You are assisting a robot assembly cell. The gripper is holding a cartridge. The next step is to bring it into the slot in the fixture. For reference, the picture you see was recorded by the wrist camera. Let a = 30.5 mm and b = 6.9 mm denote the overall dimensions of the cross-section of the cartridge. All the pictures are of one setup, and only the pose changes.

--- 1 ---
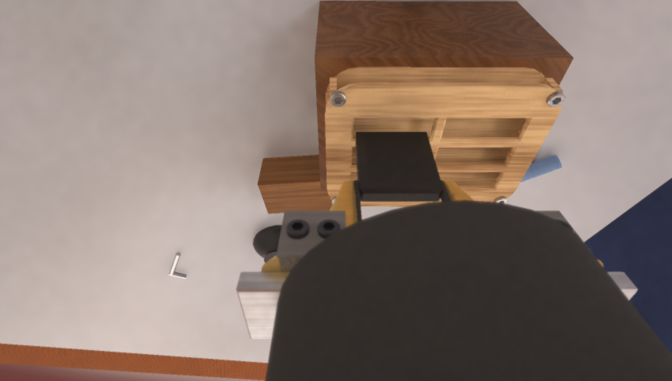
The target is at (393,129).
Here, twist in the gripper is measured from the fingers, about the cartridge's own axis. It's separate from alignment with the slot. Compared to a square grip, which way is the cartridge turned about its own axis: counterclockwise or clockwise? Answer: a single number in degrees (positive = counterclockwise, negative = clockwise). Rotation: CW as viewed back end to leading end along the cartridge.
0
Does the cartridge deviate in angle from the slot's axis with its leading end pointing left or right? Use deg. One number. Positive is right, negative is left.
0
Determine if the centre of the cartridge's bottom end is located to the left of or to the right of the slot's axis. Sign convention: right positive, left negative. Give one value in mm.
-1.9
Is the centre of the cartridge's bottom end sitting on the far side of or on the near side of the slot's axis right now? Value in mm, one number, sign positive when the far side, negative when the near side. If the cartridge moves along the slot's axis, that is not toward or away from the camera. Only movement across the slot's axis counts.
2.5
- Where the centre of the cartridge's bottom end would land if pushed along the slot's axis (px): (389,135)

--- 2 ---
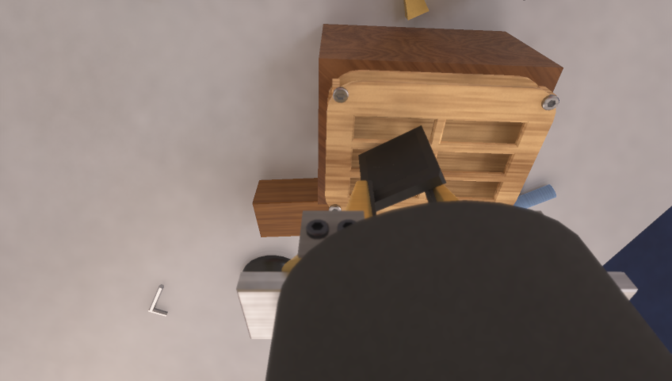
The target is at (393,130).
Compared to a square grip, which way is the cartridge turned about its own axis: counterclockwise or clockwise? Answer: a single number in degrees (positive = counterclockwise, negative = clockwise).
30
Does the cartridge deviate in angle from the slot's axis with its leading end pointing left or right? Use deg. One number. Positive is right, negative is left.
0
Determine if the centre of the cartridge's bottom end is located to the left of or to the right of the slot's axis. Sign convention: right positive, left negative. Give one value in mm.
-2.5
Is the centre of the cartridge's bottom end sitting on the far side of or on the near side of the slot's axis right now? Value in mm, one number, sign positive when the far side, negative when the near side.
6.0
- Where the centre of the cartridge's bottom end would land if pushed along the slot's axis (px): (391,143)

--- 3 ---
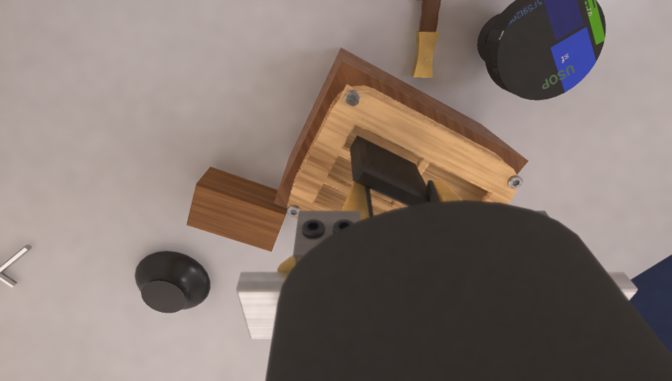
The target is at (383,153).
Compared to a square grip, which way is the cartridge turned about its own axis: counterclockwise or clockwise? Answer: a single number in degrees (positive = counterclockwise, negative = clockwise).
-27
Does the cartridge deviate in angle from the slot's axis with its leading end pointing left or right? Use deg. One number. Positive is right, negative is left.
0
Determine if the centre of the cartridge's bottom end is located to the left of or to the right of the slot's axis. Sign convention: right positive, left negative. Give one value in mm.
-0.5
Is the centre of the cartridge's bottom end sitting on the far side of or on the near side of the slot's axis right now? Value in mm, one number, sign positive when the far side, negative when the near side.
0.7
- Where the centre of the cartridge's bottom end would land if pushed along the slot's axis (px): (382,154)

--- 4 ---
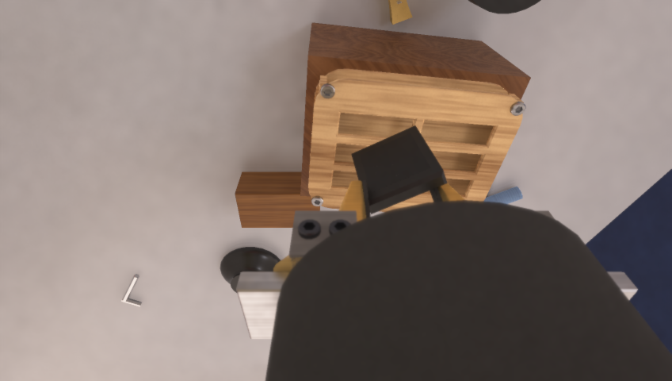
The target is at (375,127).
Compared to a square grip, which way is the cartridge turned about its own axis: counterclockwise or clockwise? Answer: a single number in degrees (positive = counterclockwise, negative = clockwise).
24
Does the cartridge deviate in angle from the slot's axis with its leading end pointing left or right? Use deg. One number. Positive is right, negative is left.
-5
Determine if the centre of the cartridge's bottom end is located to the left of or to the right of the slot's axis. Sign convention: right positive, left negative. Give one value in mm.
1.9
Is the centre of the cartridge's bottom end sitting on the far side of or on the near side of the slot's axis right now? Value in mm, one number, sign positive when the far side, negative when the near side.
3.1
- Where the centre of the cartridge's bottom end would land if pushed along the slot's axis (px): (381,132)

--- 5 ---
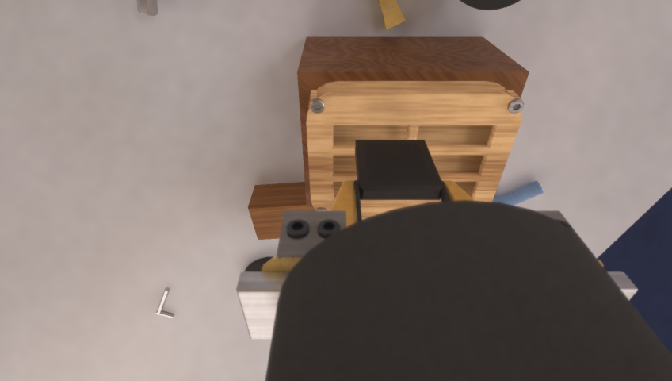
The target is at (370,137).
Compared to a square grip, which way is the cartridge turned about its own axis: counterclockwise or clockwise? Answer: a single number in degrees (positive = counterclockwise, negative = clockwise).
0
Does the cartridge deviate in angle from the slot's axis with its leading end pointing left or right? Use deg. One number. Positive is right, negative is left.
0
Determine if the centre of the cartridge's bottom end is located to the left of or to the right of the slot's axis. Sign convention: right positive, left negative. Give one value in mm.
7.6
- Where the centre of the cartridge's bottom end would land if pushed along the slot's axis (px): (386,136)

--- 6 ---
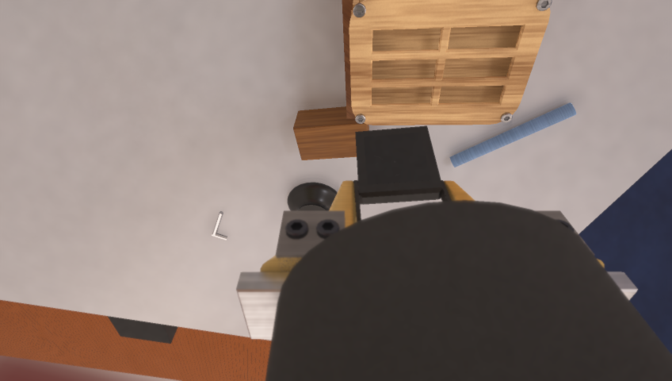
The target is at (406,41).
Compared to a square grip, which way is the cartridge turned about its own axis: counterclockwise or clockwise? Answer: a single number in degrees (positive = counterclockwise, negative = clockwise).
6
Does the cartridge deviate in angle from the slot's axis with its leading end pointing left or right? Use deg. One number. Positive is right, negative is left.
-3
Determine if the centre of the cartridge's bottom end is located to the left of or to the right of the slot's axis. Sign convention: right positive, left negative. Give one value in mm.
-12.3
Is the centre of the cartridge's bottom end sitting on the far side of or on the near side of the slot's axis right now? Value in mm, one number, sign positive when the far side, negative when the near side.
14.9
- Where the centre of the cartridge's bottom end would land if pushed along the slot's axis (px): (386,72)

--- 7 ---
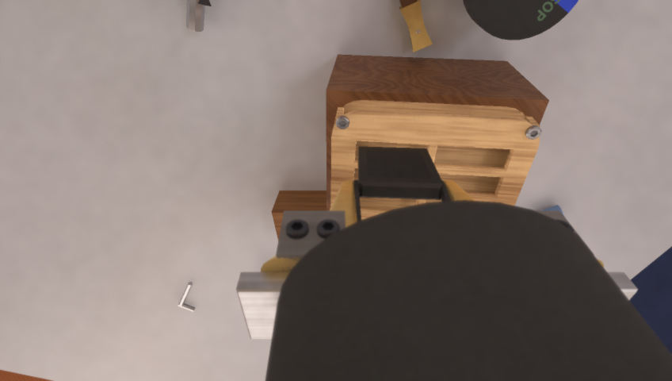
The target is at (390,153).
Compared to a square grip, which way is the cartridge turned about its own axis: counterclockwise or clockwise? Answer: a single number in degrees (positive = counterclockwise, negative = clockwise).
-1
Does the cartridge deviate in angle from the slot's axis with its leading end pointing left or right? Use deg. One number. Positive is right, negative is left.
-3
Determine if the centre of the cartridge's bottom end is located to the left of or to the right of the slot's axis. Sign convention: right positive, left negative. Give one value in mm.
0.5
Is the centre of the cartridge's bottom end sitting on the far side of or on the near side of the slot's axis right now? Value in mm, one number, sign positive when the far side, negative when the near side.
-7.2
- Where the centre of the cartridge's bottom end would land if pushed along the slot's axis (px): (390,140)

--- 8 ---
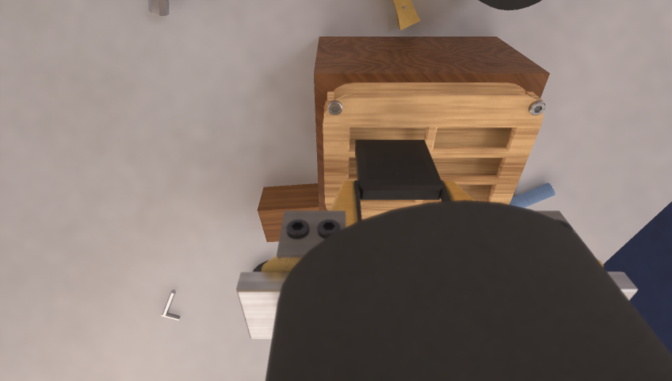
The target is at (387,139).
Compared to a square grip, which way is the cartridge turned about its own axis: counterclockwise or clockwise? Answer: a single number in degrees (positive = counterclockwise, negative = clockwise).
0
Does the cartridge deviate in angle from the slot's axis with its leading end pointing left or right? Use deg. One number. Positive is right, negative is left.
0
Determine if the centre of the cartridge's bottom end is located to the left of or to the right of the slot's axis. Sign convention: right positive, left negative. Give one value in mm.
0.0
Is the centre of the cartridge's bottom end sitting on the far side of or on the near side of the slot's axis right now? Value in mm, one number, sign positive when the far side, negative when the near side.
0.0
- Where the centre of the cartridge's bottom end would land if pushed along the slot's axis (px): (387,139)
